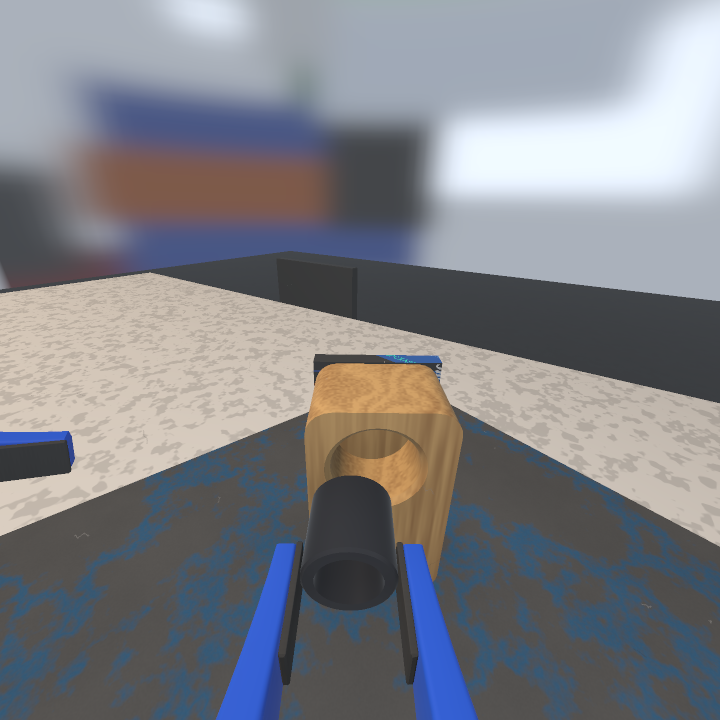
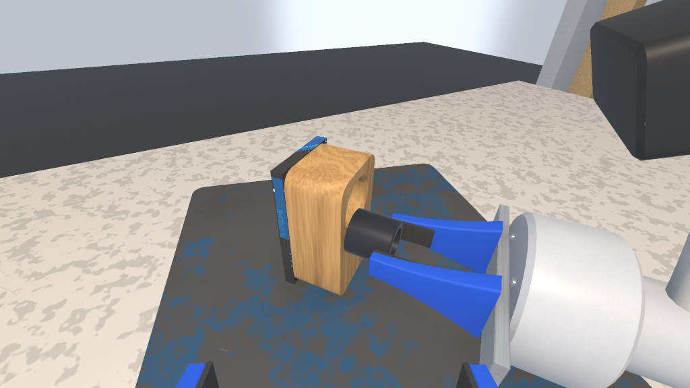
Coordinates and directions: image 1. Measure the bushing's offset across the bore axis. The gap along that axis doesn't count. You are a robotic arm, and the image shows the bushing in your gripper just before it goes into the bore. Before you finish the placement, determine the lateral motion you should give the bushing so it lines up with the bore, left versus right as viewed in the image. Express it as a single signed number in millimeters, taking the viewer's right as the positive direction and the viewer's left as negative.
+9.2 mm
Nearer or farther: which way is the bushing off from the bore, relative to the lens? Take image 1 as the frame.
Farther
